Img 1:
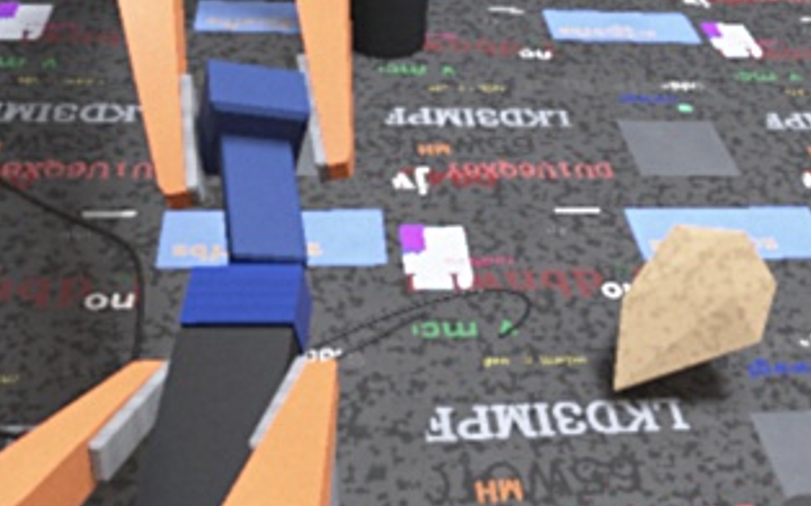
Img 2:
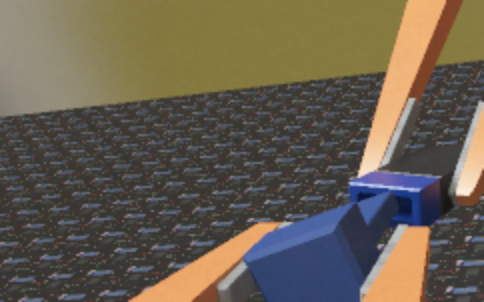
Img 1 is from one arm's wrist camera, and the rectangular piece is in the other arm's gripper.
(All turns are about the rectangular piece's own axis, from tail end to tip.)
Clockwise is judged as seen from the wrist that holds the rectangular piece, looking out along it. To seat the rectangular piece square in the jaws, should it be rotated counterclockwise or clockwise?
clockwise
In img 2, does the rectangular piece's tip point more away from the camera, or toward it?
away
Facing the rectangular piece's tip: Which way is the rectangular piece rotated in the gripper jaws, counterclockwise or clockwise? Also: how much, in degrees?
21.7° clockwise
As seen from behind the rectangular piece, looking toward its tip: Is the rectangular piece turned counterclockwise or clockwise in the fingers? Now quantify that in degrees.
21.7° counterclockwise
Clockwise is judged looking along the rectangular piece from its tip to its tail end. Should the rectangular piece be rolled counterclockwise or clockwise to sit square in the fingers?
counterclockwise
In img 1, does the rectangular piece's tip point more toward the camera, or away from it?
toward
